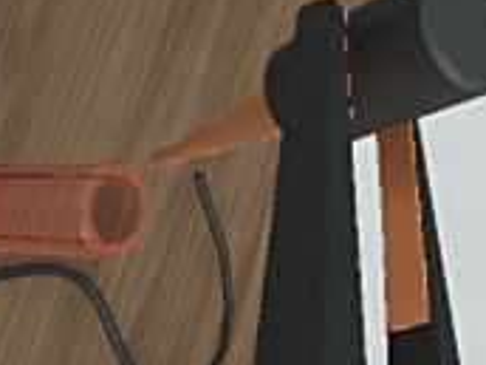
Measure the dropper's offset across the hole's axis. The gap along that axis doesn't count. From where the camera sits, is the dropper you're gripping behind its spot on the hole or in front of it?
Behind
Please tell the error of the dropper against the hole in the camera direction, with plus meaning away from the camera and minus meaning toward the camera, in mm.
+6.0 mm
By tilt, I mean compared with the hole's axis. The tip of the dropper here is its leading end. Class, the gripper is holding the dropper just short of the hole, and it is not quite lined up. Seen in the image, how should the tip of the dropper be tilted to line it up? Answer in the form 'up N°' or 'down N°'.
up 11.2°
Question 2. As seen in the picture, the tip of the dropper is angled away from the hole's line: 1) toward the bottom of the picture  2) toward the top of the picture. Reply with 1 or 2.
1
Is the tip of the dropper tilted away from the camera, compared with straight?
Yes
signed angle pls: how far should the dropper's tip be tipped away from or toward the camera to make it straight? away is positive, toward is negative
-19.0°
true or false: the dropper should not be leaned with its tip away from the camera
true
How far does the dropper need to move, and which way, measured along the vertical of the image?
8.8 mm toward the bottom
